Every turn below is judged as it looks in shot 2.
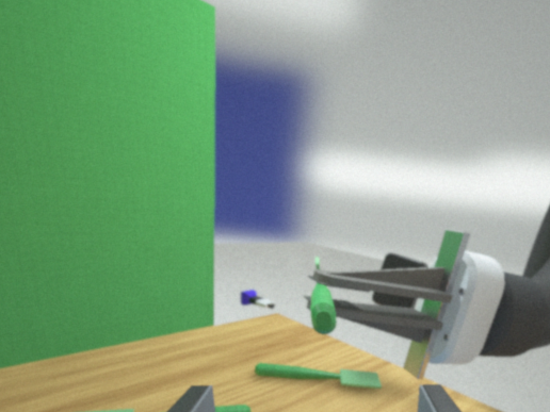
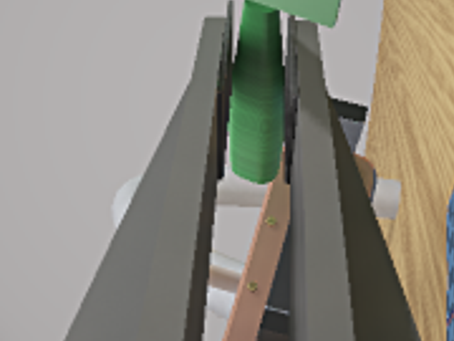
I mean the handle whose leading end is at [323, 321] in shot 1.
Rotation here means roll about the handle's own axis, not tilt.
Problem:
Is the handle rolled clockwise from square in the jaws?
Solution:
Yes

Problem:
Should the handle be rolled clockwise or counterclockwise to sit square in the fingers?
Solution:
Counterclockwise
